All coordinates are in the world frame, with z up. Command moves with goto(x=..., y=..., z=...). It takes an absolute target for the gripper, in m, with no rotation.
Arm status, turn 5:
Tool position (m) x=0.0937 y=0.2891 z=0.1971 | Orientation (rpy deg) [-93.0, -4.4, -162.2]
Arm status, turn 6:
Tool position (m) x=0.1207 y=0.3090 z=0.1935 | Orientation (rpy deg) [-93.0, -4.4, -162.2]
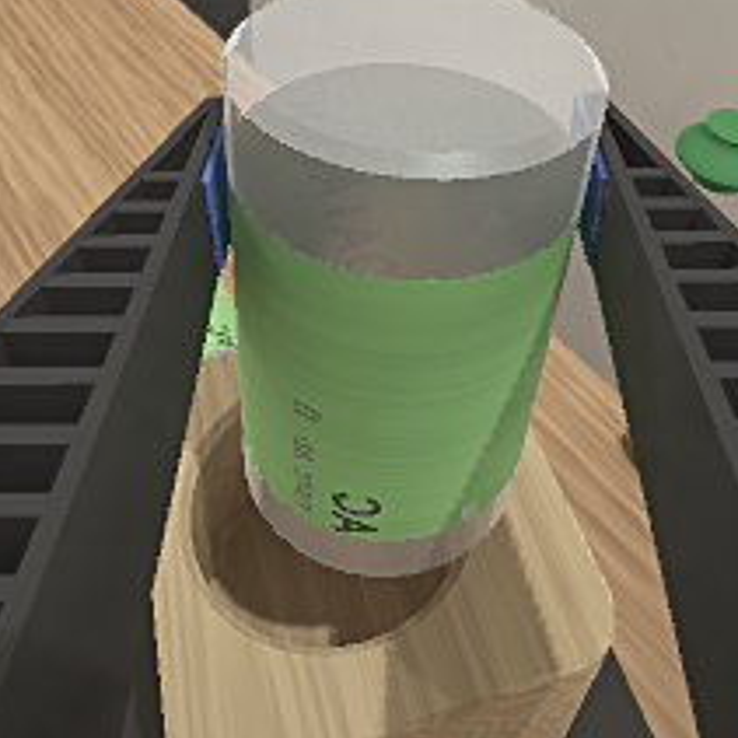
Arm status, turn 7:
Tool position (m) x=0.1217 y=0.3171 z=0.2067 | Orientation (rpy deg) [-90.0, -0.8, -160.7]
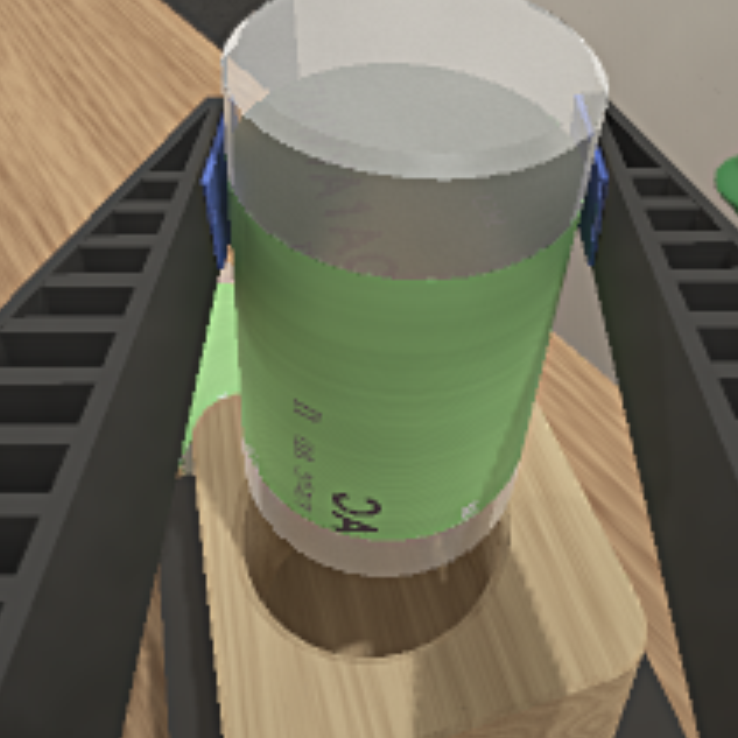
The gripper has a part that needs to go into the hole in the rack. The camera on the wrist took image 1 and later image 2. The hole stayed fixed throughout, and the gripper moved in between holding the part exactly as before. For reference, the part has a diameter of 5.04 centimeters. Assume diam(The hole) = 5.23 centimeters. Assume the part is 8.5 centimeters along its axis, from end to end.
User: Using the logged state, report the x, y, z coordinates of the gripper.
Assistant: x=0.1217 y=0.3171 z=0.2067

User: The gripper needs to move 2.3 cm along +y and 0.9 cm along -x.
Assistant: goto(x=0.1127, y=0.3401, z=0.2067)
